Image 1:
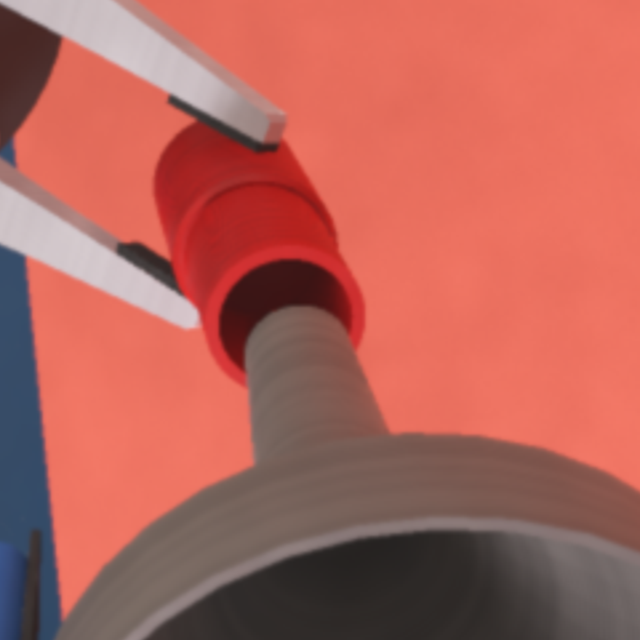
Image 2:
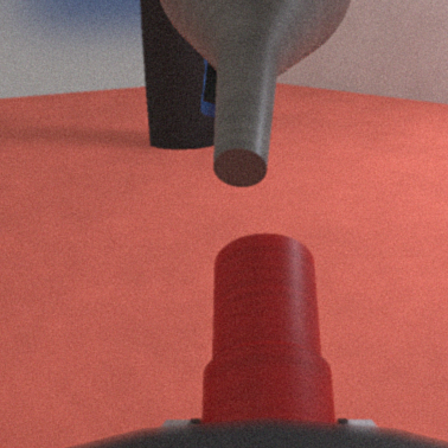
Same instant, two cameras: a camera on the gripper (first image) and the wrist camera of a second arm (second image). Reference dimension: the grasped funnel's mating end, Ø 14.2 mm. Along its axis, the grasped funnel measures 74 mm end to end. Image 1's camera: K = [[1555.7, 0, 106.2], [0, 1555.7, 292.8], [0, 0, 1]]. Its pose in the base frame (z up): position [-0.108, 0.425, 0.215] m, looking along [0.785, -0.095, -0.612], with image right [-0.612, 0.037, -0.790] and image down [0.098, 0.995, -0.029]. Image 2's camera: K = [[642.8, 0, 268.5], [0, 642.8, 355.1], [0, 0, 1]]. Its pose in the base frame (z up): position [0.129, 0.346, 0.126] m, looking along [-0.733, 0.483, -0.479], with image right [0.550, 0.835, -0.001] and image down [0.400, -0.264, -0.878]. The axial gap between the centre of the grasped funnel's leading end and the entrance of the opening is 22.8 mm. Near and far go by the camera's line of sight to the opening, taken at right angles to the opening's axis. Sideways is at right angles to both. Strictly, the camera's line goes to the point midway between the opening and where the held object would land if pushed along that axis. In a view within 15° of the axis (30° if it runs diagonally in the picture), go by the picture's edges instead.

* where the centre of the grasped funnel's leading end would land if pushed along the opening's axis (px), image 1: (265, 278)
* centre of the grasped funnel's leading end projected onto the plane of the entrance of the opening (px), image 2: (240, 253)
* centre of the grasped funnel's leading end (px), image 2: (240, 168)
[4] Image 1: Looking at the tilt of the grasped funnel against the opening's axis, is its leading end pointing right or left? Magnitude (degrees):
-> 4° right
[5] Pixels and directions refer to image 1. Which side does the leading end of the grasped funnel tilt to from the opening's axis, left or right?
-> right
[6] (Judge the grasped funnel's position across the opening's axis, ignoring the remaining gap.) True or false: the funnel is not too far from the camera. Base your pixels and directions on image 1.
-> True
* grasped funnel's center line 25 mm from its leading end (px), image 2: (246, 86)
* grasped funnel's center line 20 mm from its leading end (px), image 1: (320, 446)
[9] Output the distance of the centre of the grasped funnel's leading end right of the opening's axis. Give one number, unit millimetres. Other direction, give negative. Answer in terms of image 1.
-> -0.1
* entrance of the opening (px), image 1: (285, 321)
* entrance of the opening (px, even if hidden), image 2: (264, 266)
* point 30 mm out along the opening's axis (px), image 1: (333, 431)
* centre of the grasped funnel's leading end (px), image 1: (298, 354)
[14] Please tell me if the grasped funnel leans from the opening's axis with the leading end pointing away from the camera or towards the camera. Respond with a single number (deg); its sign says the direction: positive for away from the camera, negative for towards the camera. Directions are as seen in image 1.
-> -1
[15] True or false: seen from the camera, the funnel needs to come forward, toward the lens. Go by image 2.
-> False
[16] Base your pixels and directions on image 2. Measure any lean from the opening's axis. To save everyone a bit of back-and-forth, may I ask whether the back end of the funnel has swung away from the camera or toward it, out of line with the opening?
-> Toward
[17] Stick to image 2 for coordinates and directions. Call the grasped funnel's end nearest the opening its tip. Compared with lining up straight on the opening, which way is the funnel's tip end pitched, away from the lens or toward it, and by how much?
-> Away from the lens, 3°
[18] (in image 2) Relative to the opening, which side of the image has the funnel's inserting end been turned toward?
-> Left
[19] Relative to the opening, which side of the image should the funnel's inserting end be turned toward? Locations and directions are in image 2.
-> Right
